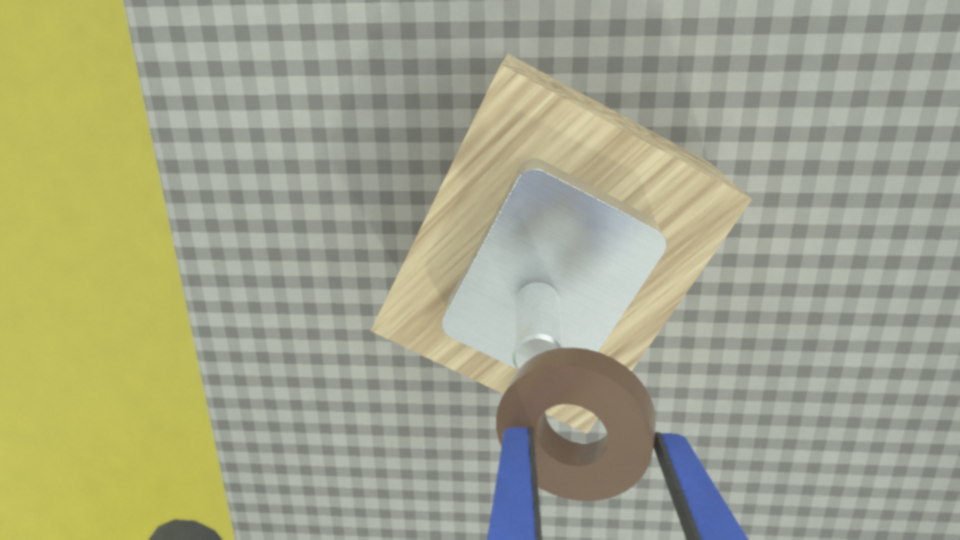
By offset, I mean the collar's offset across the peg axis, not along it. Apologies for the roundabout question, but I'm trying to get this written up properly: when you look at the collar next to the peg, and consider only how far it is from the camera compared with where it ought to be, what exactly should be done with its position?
Move it closer to the camera

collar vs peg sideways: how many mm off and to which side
9.6 mm, right

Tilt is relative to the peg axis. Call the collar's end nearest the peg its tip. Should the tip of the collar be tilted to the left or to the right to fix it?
The tip should be tilted to the left.

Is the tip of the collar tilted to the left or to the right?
The tip is tilted to the right.

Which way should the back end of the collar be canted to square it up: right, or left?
It should be canted right.

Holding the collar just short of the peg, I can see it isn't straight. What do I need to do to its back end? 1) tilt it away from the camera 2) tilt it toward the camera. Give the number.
1

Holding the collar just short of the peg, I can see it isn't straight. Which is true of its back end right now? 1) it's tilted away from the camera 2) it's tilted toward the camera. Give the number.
2
